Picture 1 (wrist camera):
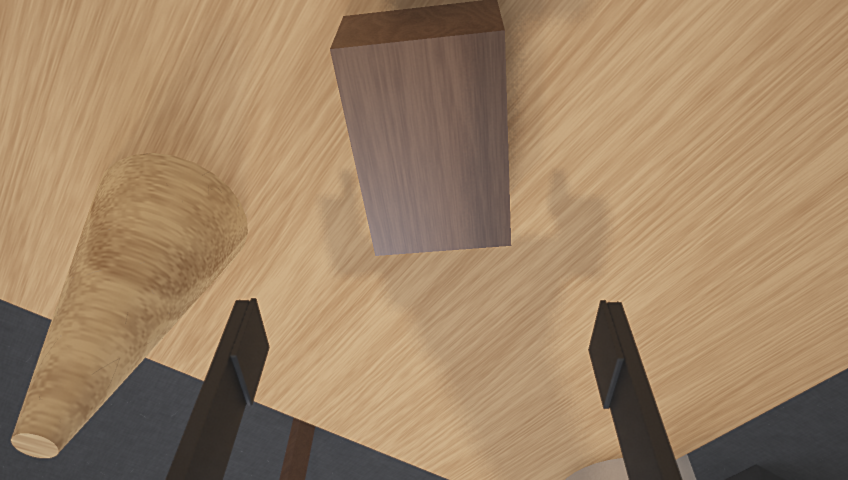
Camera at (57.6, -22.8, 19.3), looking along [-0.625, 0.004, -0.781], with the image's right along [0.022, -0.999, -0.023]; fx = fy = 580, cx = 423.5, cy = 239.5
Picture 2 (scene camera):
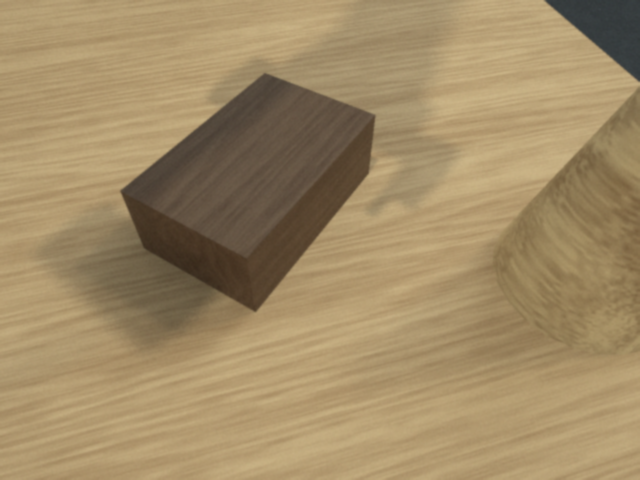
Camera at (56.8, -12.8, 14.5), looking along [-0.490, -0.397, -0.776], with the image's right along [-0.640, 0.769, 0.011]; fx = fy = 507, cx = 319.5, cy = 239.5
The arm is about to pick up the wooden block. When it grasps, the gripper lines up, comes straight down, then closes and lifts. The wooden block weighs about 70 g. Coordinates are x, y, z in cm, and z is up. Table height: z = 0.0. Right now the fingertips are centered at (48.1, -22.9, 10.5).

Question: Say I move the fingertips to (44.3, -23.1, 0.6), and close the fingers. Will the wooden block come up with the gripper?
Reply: Yes
